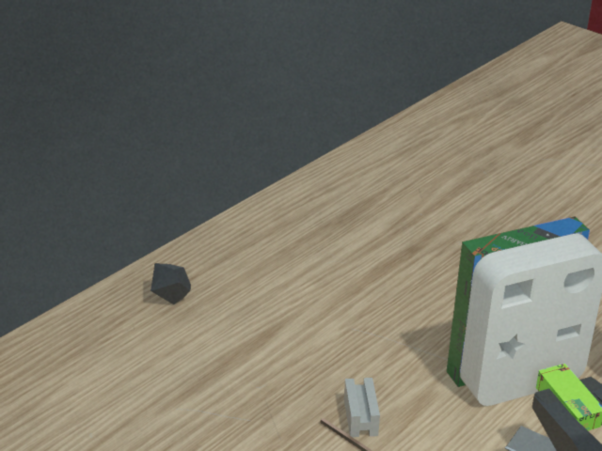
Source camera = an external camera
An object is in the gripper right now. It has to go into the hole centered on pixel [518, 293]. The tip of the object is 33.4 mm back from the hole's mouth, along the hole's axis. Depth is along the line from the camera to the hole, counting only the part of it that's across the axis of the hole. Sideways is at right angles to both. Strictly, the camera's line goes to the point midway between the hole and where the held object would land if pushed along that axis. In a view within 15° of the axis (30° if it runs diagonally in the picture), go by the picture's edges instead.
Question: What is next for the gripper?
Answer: Shift the object 14.5 mm right and 19.2 mm toward the camera. Then slide it straight in.
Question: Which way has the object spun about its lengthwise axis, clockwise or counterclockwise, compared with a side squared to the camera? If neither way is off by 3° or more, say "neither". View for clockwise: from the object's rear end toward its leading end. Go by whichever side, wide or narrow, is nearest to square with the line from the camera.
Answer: clockwise
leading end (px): [549, 375]
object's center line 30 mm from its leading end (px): [585, 417]
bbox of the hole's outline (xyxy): [503, 280, 534, 306]
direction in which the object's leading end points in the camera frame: [-0.36, -0.53, 0.76]
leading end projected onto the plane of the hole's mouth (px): [513, 332]
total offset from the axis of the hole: 24.1 mm
